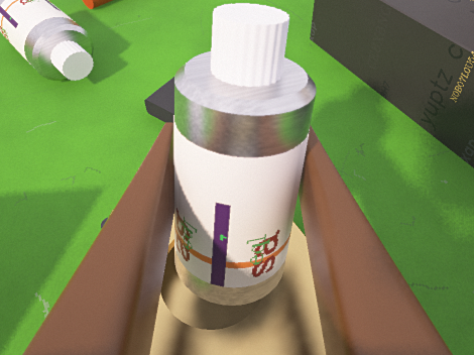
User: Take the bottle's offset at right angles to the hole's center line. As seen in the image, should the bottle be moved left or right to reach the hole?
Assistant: Left
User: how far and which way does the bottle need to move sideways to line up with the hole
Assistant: 4.5 mm left
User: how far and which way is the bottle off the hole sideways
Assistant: 4.5 mm right
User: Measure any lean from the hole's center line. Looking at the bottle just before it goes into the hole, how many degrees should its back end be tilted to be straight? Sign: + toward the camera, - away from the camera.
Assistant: +14°
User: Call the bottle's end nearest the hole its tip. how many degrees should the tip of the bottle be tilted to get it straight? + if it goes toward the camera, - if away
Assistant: -14°
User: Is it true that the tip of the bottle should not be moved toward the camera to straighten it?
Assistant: Yes
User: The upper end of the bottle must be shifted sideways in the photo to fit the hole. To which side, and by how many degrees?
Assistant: Left, 7°
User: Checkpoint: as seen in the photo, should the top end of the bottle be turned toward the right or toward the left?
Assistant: left
